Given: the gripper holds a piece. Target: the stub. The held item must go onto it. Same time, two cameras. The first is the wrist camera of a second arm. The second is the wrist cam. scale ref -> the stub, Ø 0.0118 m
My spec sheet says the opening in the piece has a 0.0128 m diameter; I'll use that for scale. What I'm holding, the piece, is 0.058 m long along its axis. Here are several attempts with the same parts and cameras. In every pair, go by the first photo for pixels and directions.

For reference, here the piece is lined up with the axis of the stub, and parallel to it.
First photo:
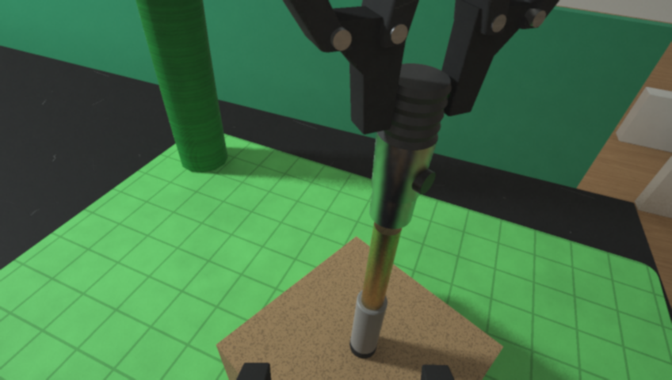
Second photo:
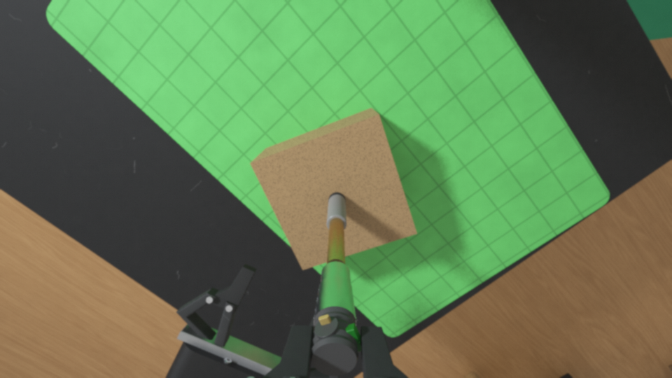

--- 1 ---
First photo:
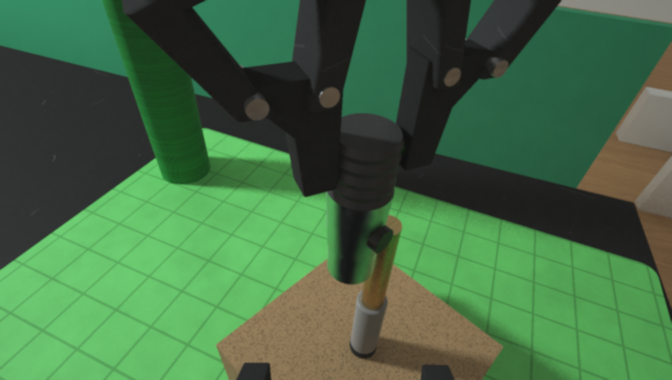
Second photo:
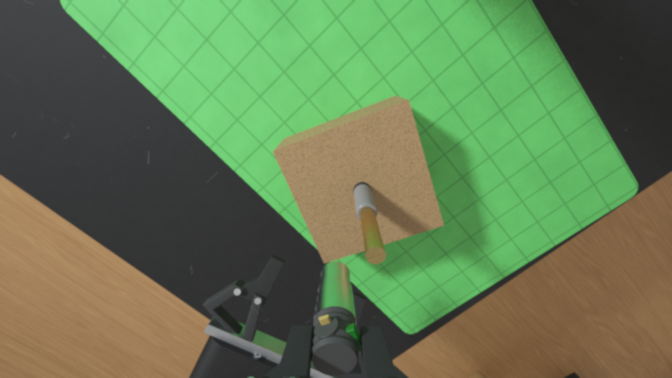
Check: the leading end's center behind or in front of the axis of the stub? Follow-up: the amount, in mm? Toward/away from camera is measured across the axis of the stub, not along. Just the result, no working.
24 mm in front
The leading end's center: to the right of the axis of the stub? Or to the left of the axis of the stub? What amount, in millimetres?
12 mm left
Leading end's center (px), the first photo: x=350, y=265
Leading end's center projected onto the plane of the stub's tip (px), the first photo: x=350, y=265
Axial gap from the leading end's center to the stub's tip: 0 mm
